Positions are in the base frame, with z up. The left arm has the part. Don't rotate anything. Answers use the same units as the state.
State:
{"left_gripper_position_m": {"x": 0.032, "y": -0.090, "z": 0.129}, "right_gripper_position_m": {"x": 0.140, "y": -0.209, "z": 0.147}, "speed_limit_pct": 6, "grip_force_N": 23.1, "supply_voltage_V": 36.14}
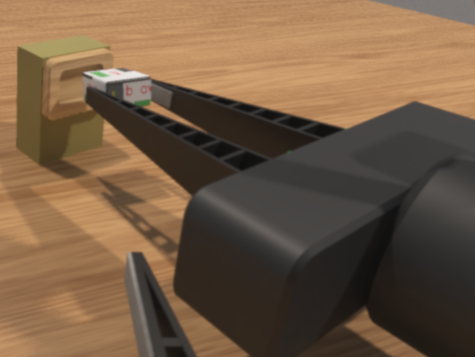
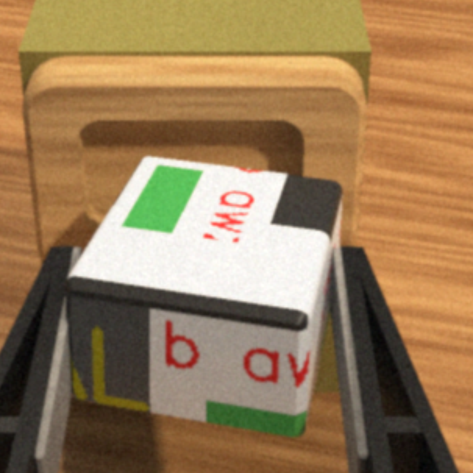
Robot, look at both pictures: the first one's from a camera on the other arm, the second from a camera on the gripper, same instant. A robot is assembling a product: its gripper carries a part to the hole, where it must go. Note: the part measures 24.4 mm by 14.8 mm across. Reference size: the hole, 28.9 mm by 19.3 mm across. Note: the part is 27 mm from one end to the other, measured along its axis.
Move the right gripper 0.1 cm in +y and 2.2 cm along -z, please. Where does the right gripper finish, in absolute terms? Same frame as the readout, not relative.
{"x": 0.140, "y": -0.208, "z": 0.125}
